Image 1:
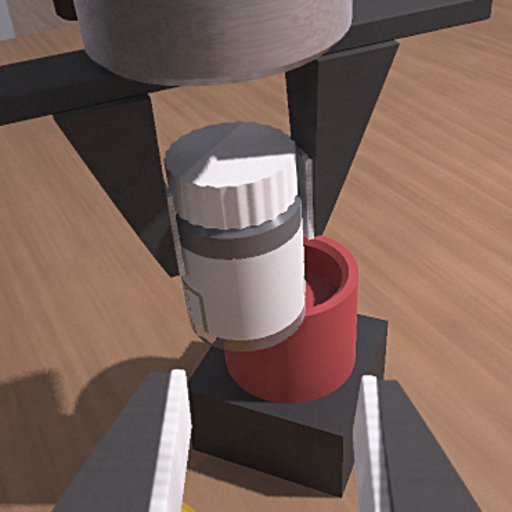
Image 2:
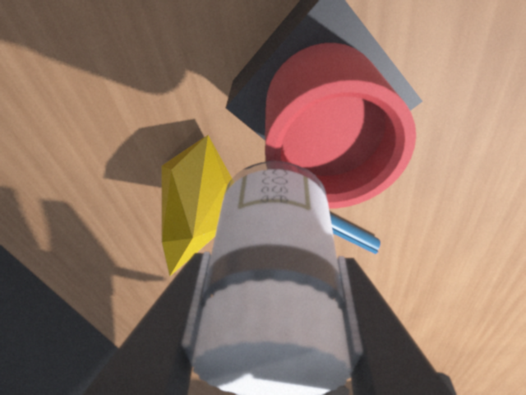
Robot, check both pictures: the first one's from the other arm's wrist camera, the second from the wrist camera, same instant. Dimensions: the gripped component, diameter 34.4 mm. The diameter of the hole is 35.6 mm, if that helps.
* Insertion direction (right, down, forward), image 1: [0.06, 0.81, 0.58]
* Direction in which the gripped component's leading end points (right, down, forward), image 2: [0.05, -0.67, 0.74]
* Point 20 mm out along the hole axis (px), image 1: (285, 218)
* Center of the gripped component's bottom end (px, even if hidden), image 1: (247, 314)
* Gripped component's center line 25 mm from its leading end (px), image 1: (239, 246)
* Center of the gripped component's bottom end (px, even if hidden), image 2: (274, 198)
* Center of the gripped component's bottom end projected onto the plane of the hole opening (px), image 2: (274, 195)

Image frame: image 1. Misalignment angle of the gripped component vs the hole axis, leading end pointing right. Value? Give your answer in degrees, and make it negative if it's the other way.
1.1
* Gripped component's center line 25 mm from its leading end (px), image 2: (273, 258)

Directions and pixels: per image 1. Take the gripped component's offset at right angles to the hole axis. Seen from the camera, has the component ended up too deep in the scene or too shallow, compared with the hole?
Too shallow
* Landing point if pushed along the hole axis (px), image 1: (247, 318)
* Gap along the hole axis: 1.8 mm
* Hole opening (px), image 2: (338, 155)

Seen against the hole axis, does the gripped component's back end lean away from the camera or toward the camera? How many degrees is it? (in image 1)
1.3° toward
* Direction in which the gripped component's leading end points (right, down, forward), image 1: [0.08, 0.80, 0.60]
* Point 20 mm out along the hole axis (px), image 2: (351, 197)
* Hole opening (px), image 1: (287, 270)

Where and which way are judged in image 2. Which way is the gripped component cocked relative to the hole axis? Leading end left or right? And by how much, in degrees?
1.6° right
